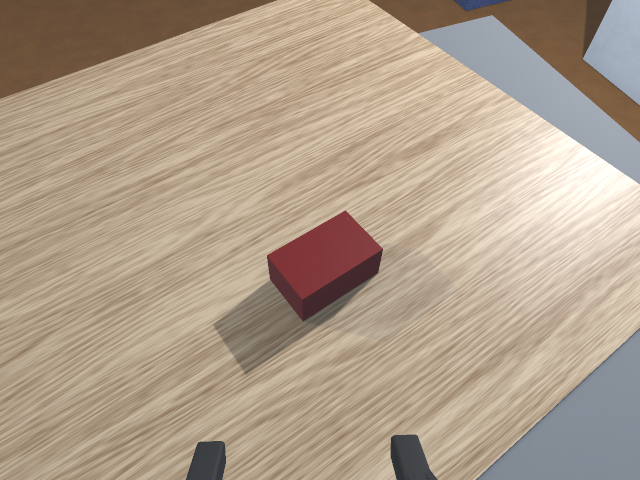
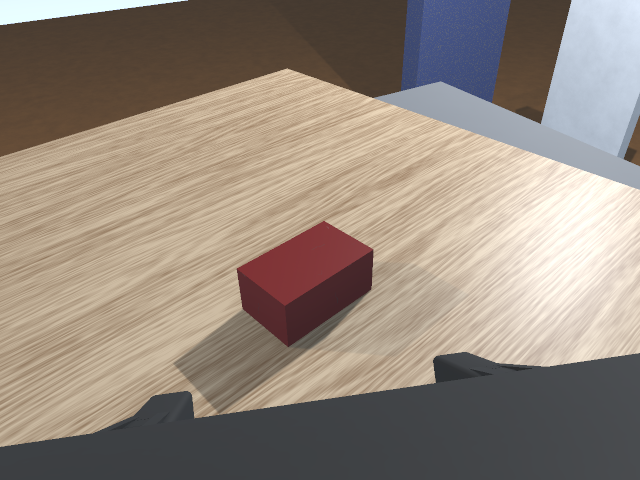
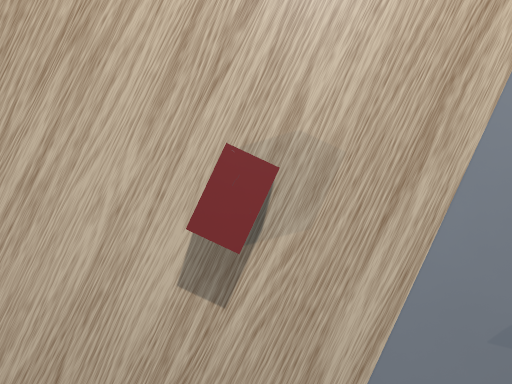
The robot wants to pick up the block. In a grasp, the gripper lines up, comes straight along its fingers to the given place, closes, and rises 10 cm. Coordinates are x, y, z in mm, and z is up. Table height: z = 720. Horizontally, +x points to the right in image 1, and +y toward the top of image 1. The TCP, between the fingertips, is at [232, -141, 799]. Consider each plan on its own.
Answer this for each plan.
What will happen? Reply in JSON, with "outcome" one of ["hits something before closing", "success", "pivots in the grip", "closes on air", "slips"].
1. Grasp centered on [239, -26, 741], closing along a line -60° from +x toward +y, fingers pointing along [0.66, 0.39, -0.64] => {"outcome": "success"}
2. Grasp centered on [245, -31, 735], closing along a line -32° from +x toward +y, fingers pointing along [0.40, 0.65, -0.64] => {"outcome": "hits something before closing"}
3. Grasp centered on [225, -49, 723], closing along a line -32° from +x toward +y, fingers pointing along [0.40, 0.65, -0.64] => {"outcome": "hits something before closing"}
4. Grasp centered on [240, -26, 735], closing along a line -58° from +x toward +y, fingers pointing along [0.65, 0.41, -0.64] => {"outcome": "success"}
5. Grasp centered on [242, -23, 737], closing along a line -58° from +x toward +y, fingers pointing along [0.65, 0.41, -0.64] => {"outcome": "success"}
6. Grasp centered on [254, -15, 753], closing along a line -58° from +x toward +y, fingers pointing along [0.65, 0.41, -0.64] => {"outcome": "closes on air"}
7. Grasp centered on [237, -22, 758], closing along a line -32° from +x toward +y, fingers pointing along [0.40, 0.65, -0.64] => {"outcome": "closes on air"}
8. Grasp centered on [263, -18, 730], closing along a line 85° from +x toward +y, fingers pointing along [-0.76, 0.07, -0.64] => {"outcome": "slips"}
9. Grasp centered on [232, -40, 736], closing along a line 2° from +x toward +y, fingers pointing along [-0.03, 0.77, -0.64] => {"outcome": "slips"}
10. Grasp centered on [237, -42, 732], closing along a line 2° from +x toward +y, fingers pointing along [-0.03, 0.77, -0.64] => {"outcome": "slips"}
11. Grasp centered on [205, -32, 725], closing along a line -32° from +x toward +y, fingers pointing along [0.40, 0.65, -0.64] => {"outcome": "hits something before closing"}
